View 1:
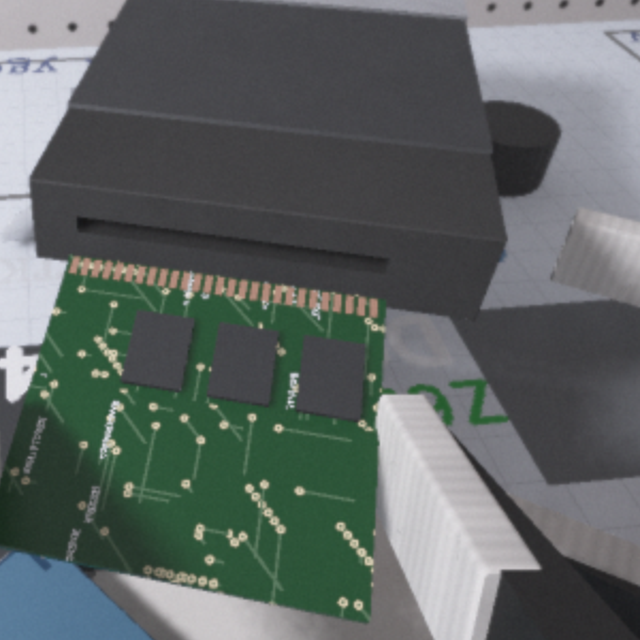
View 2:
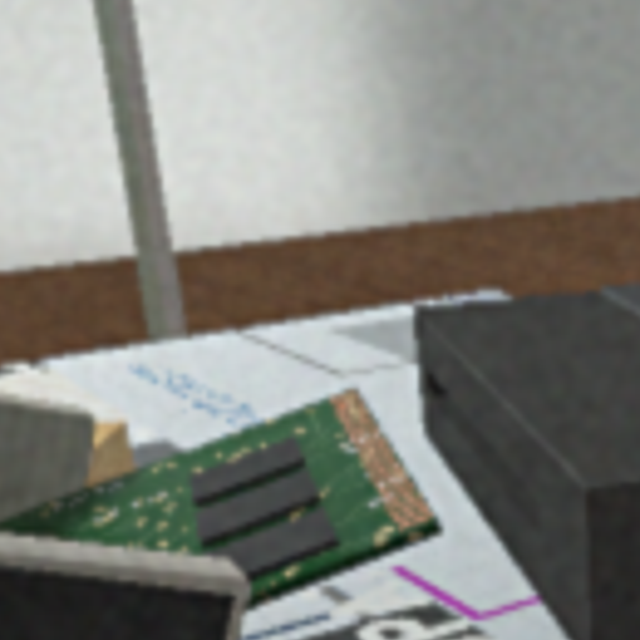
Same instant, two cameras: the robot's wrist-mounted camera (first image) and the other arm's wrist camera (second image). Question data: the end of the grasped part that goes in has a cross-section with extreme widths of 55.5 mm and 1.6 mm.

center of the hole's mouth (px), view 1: [227, 244]
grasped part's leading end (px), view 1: [222, 278]
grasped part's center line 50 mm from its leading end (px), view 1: [171, 563]
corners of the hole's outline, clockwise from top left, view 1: [76, 216], [390, 258], [385, 274], [77, 231]
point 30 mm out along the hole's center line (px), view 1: [203, 360]
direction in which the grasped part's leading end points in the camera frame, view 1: [0.21, -0.83, 0.52]
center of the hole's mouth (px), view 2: [475, 440]
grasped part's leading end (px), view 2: [393, 449]
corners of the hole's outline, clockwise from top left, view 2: [428, 370], [537, 501], [539, 535], [430, 396]
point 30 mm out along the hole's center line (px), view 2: [216, 469]
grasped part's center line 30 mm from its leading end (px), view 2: [146, 544]
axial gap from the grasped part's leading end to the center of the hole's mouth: 1.0 cm
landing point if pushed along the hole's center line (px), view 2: [476, 439]
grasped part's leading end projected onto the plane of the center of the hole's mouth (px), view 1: [230, 244]
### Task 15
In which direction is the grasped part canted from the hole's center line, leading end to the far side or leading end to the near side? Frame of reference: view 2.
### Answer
near side
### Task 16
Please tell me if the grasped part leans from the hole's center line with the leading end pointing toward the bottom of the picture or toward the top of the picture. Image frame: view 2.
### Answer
up
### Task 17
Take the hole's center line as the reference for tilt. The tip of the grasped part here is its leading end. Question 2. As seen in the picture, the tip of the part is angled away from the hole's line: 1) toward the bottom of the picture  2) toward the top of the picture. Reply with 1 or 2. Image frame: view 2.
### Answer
2
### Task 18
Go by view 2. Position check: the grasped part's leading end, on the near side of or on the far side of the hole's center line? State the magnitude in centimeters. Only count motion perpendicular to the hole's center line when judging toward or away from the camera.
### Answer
0.0 cm
